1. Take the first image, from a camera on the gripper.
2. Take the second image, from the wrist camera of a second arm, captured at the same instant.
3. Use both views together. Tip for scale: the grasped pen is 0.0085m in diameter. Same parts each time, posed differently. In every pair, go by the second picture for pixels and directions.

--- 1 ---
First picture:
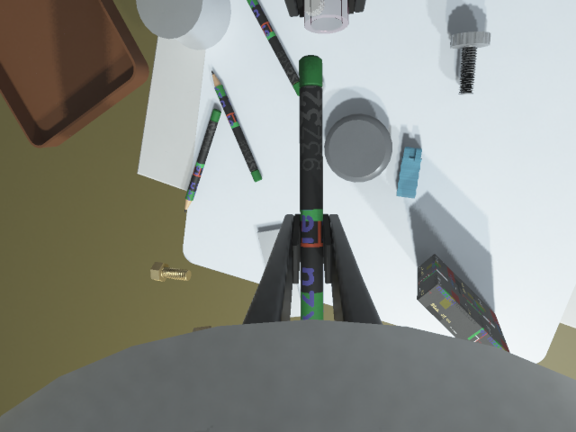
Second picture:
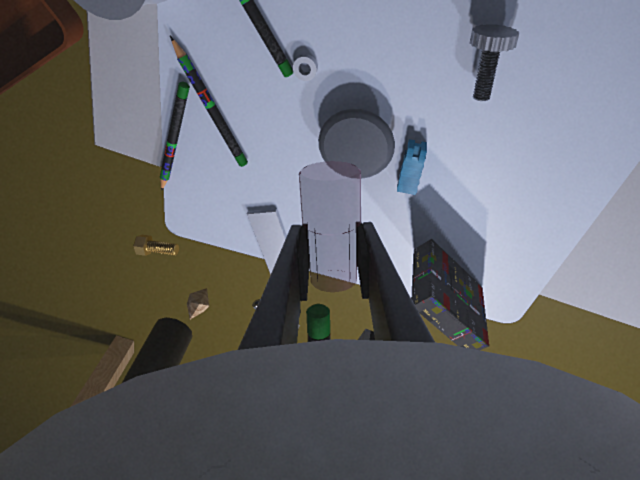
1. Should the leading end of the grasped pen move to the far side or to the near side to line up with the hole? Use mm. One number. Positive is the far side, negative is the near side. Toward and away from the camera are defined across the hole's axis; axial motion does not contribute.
0.5
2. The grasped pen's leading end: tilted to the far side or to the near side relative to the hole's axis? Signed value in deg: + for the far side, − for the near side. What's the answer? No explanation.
0
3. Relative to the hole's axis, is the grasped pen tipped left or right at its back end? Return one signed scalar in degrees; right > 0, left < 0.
-1
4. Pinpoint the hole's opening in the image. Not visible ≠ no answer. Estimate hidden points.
(333, 279)
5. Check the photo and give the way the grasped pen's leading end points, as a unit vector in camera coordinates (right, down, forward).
[-0.01, -0.88, -0.47]

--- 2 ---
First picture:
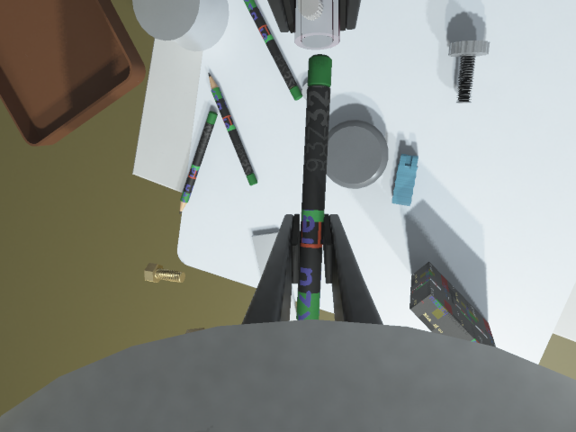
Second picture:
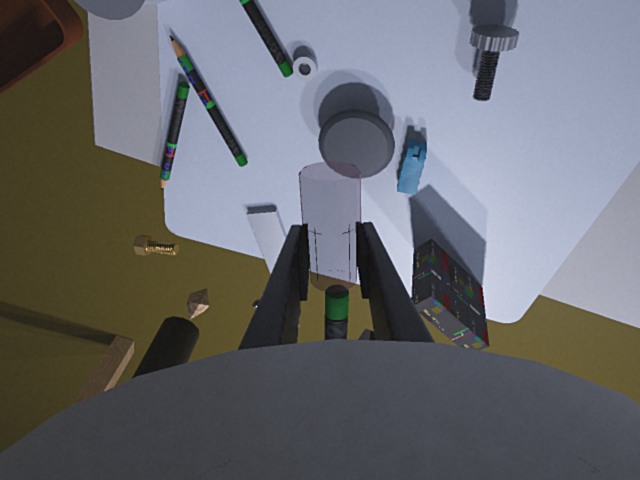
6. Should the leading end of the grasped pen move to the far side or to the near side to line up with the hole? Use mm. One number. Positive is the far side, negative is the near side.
-1.2
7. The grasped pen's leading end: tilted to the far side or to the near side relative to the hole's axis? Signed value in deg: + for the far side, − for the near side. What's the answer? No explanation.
-1
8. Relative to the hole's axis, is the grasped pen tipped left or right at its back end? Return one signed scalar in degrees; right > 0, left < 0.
-3
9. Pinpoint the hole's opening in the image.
(333, 279)
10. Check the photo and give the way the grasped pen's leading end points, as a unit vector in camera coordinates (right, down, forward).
[0.02, -0.88, -0.48]

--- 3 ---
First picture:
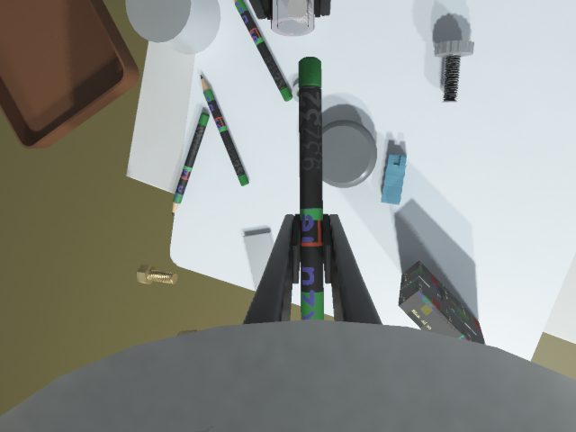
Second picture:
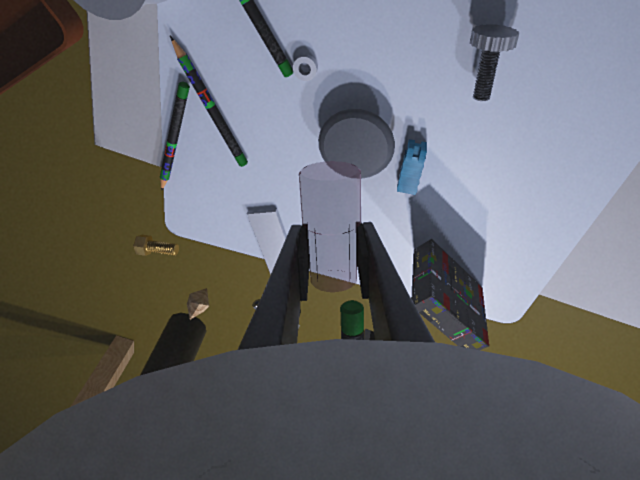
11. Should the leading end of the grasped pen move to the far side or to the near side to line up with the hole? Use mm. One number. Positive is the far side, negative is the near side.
-1.0
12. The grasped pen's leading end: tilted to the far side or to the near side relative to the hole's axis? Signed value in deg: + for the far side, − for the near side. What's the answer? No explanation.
1
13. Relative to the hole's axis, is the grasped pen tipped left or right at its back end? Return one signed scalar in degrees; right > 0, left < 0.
0
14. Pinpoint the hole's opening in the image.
(333, 279)
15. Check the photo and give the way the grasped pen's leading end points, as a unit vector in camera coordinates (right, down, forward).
[-0.04, -0.89, -0.46]
